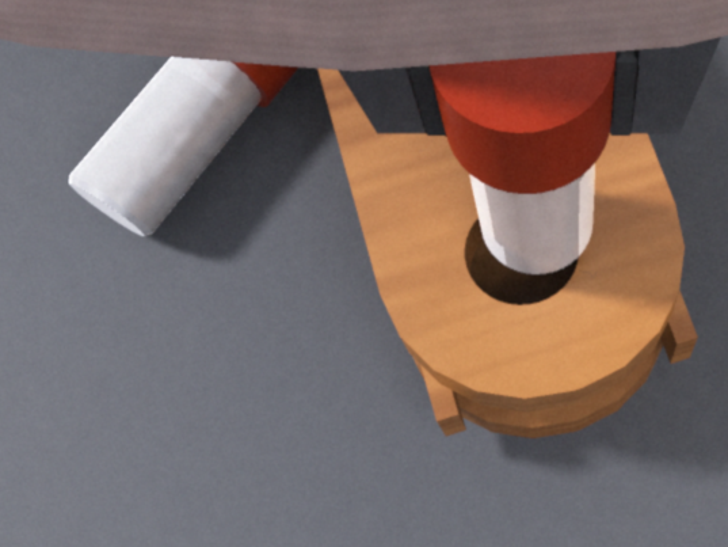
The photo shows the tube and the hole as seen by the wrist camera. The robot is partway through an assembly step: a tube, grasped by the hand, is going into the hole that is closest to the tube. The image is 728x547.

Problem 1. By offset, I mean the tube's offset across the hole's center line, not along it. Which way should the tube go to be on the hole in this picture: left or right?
left
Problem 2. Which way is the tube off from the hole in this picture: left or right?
right
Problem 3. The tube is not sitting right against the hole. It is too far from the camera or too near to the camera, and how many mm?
Too far from the camera, by 2.1 mm.
